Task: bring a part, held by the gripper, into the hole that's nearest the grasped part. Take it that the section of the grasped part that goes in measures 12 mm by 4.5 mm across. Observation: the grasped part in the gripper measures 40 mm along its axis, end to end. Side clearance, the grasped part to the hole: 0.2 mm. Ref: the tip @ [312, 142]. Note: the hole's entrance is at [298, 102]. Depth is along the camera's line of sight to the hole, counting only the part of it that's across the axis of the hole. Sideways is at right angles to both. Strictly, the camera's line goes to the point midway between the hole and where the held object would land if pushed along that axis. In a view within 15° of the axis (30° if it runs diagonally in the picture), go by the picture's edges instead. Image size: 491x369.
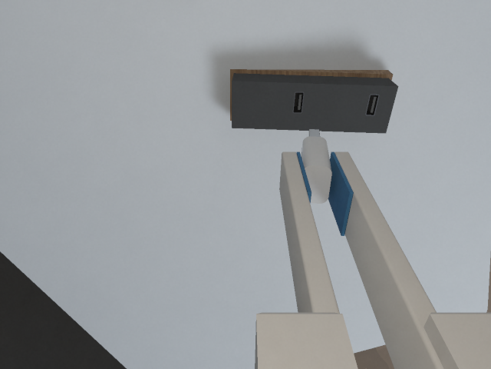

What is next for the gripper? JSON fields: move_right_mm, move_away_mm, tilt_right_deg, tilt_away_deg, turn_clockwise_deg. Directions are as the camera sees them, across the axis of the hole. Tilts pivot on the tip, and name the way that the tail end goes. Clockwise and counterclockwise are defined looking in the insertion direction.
{"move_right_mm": -1.2, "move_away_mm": 3.0, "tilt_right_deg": 5, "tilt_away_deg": 6, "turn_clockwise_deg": 1}
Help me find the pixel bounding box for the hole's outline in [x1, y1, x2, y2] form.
[293, 92, 303, 112]
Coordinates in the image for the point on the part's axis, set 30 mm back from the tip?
[314, 172]
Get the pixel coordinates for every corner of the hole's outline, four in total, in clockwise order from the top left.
[295, 92], [303, 92], [301, 112], [293, 112]
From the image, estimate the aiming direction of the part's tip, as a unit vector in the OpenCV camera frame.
[0.15, -0.48, 0.87]
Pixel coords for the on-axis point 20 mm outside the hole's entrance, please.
[301, 114]
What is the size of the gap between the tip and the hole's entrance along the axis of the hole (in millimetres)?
61.7 mm
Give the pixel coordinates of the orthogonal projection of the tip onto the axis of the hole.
[311, 148]
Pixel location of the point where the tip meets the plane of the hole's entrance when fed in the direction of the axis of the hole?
[298, 97]
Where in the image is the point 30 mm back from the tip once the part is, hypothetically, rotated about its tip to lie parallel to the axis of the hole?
[323, 177]
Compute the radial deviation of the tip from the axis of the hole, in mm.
3.2 mm
